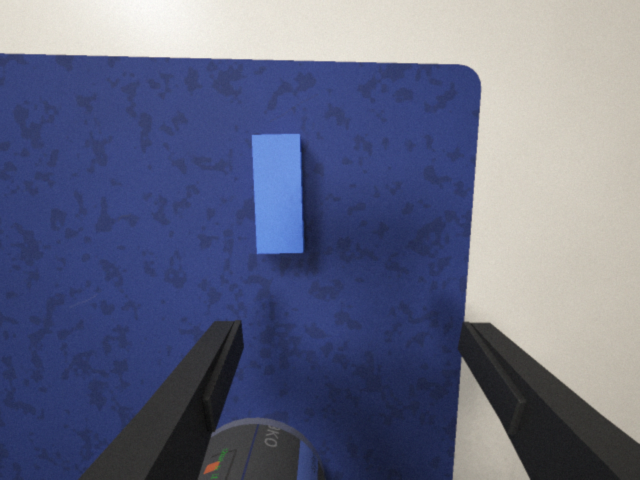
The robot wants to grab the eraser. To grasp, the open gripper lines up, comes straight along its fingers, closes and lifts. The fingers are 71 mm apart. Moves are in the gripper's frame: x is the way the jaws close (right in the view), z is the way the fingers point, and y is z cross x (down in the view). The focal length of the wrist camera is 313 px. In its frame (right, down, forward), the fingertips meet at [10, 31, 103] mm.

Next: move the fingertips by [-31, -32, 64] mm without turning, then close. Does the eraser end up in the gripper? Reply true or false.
true

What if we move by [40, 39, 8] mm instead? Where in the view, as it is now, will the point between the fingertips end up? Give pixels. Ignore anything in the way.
[445, 403]

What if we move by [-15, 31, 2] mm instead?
[308, 399]

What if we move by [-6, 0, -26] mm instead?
[334, 398]

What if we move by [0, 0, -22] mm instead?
[358, 386]

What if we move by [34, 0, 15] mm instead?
[438, 308]

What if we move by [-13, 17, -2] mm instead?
[310, 378]

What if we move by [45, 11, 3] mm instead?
[478, 356]

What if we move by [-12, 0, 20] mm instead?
[314, 301]
